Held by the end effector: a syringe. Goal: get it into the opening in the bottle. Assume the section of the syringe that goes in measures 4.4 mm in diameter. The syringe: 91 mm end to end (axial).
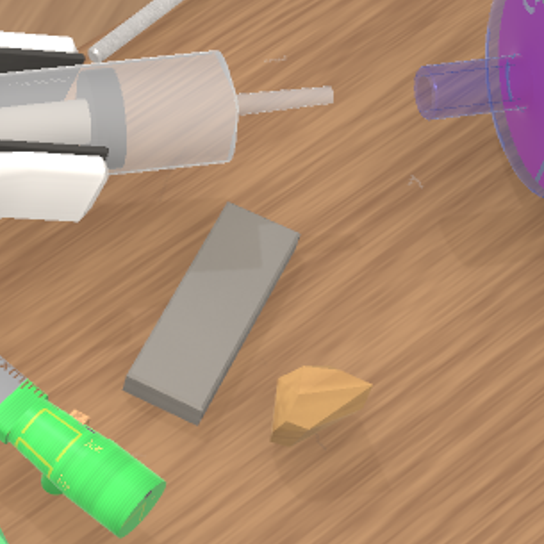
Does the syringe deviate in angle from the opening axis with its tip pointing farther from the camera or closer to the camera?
closer

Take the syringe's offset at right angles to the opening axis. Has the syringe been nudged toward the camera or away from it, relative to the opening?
Away from it
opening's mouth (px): (424, 93)
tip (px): (331, 94)
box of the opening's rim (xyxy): [417, 75, 432, 111]
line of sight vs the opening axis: 67°
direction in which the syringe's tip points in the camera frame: [0.99, -0.11, 0.04]
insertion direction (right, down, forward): [0.99, -0.12, 0.12]
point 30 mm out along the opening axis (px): (285, 110)
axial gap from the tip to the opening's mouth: 19.0 mm
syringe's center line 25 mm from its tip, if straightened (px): (214, 108)
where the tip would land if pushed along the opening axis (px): (419, 84)
